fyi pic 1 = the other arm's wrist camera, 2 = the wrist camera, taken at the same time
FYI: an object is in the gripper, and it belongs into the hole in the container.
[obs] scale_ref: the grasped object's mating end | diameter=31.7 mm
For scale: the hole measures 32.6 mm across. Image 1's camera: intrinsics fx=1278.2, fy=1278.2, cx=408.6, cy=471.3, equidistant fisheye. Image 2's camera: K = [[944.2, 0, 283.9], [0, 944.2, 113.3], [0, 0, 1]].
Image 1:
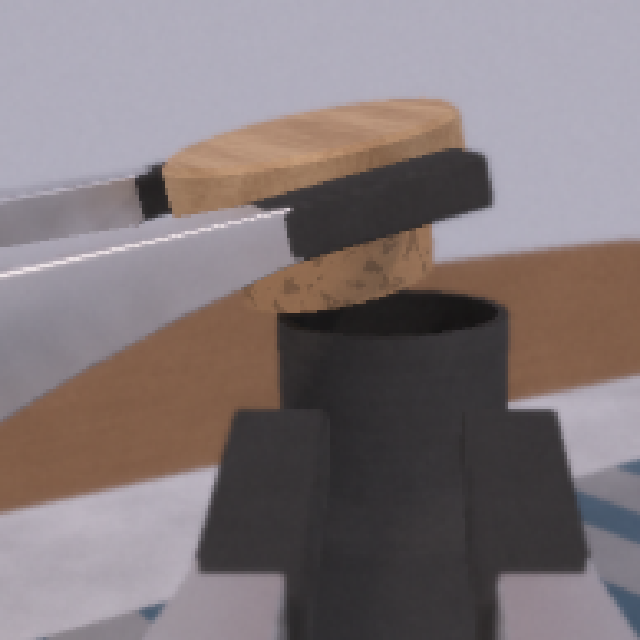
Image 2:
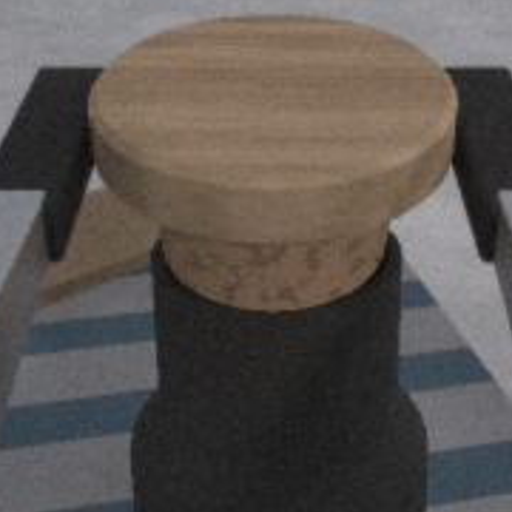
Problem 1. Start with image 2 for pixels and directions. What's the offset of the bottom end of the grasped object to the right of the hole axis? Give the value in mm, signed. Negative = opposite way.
-0.3
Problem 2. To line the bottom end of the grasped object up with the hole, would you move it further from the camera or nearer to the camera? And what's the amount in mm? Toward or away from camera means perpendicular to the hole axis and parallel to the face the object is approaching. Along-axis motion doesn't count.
8.8 mm further
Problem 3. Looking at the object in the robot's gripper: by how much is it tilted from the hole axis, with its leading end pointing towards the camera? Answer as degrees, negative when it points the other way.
-11
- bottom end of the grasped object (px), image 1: (339, 279)
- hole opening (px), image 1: (392, 311)
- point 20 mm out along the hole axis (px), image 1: (390, 183)
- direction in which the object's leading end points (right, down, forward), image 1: [0.17, 0.90, 0.41]
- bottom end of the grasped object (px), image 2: (274, 238)
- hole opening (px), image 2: (276, 248)
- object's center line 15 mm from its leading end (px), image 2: (273, 140)
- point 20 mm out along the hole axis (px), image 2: (274, 116)
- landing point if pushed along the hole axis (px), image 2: (274, 277)
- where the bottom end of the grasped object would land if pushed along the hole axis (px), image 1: (340, 317)
